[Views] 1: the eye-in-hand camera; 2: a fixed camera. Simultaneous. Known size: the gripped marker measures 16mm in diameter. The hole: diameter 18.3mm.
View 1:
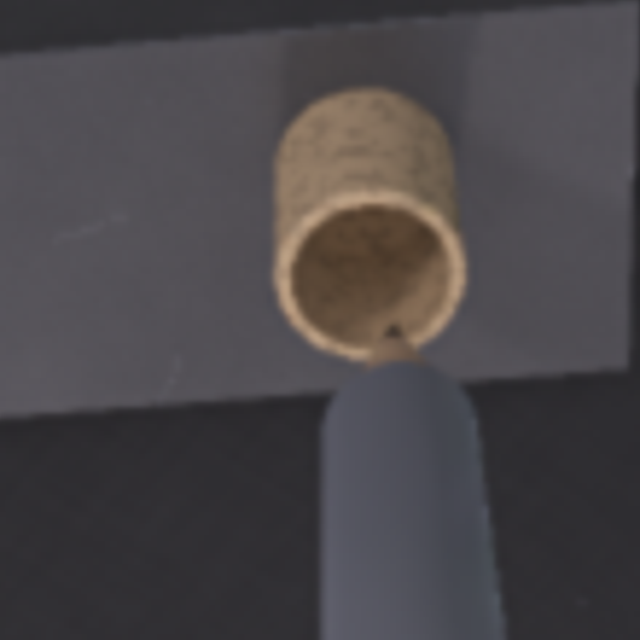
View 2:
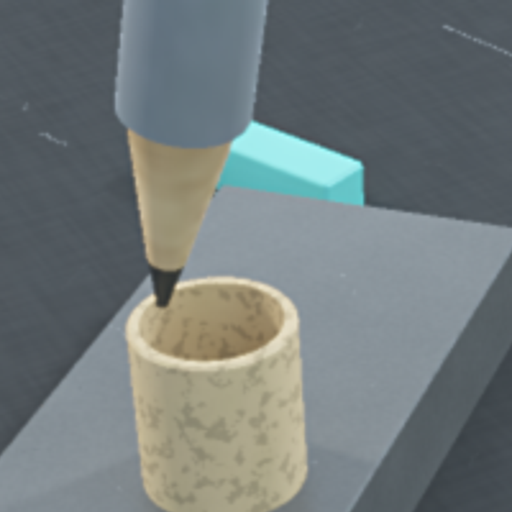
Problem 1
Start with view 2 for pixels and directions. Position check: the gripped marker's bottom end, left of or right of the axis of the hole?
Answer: left
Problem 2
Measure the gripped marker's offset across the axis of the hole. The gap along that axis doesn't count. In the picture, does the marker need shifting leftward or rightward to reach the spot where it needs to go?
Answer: It needs shifting rightward.
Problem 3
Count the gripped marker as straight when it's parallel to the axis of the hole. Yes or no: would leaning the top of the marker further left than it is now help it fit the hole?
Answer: yes
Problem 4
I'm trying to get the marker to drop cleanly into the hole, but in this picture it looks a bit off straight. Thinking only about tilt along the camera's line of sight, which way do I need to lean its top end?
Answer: Away from the camera
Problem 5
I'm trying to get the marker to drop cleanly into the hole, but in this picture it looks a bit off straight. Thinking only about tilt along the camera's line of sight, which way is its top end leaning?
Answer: Toward the camera
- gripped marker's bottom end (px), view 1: (393, 332)
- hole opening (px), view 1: (371, 278)
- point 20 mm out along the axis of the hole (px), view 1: (378, 379)
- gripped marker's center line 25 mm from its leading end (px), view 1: (399, 423)
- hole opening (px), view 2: (211, 321)
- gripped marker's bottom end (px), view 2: (162, 304)
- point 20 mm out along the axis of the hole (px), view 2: (199, 177)
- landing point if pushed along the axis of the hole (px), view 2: (163, 322)
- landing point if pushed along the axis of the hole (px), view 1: (392, 320)
